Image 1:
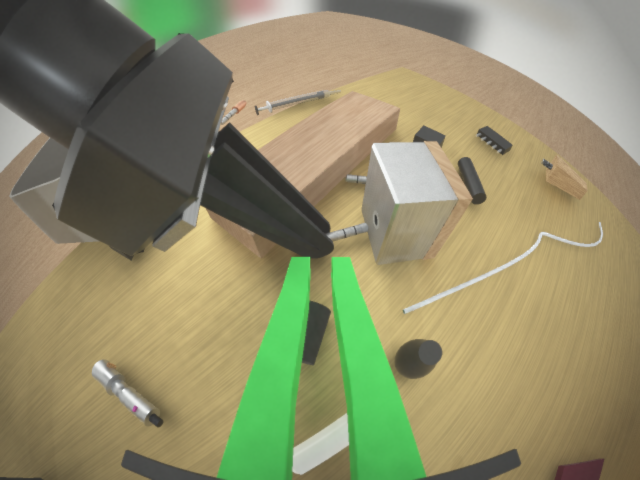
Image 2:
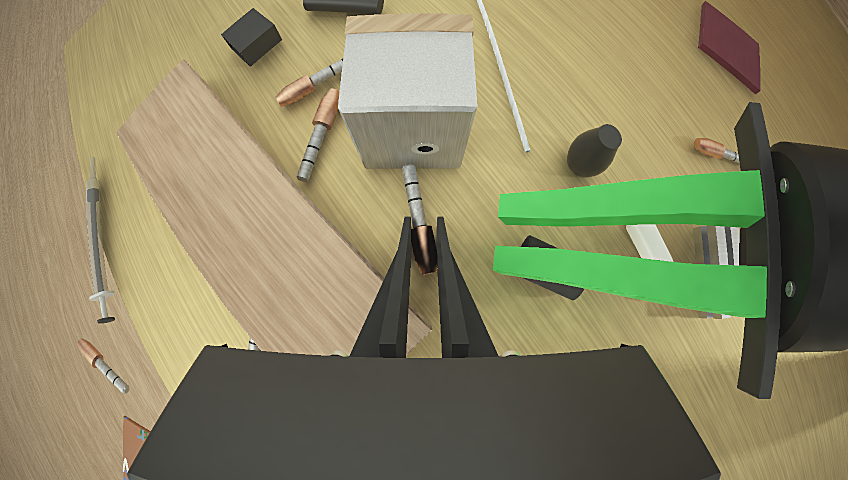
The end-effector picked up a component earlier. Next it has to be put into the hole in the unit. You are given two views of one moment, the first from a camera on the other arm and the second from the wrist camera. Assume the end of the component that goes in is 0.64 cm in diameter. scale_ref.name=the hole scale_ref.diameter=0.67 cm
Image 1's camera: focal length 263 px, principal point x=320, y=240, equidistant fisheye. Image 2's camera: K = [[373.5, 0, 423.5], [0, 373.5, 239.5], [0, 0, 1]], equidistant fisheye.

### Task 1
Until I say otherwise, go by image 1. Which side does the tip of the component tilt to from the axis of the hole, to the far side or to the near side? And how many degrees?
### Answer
Far side, 6 degrees
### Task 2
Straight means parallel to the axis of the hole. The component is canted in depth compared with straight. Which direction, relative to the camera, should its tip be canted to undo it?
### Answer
Toward the camera
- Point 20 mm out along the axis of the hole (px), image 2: x=425, y=194
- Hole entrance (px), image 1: x=375, y=220
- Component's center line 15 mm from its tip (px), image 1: x=346, y=232
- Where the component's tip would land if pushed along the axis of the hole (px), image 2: x=408, y=163
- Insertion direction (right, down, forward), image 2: [0.00, -0.99, 0.15]
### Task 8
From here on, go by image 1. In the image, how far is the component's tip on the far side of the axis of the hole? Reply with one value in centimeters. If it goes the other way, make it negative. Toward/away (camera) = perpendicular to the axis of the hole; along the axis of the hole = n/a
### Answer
1.88
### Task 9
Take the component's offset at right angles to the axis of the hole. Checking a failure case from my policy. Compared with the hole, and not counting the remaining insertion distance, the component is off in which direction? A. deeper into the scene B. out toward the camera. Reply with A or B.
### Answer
A
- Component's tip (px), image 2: x=408, y=166
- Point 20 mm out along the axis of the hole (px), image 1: x=343, y=223
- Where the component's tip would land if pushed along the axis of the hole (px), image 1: x=368, y=226
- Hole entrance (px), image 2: x=425, y=149
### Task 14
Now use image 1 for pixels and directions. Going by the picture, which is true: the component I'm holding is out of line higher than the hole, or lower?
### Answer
lower
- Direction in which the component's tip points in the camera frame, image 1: [0.95, -0.27, 0.16]
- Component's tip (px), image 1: x=367, y=226
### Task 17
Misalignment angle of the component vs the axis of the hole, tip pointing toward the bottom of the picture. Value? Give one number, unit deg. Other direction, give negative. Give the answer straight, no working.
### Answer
-9
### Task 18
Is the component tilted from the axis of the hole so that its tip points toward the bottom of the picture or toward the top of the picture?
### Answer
Up
